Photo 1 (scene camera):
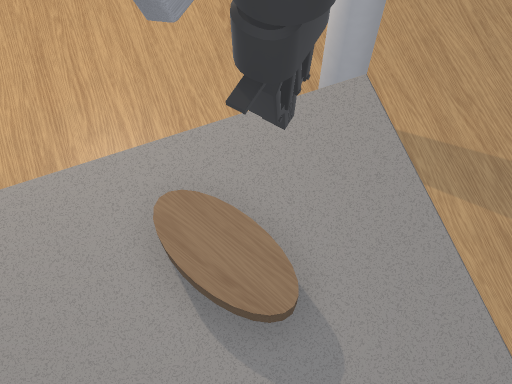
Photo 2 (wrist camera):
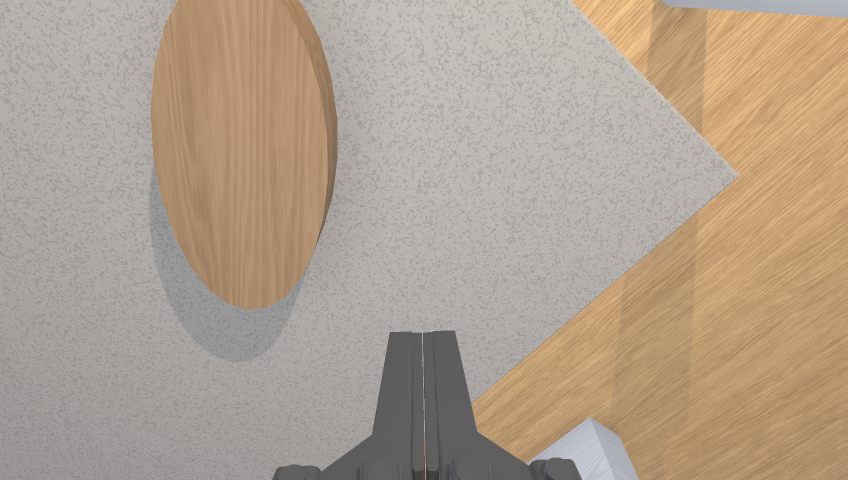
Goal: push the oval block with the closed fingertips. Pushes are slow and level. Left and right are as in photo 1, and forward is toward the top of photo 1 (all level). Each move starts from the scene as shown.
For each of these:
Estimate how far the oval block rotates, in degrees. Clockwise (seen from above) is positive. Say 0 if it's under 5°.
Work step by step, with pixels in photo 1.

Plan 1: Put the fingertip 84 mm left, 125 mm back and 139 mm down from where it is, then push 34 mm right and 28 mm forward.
Center of mass: (224, 255)
Path: (189, 302) to (225, 274)
Looking along the push, its line passes 20 mm right of the center of mass.
Pushing on the right turns it counterclockwise.
Answer: -15

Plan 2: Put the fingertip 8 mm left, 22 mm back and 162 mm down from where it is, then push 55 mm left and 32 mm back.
Center of mass: (224, 255)
Path: (267, 212) to (215, 240)
Looking along the push, its line passes 22 mm right of the center of mass.
Pushing on the right turns it counterclockwise.
Answer: -25

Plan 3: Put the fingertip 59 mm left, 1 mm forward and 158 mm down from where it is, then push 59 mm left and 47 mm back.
Center of mass: (224, 255)
Path: (220, 191) to (163, 232)
Looking along the push, its line passes 62 mm right of the center of mass.
Pushing on the right turns it counterclockwise.
Answer: -36
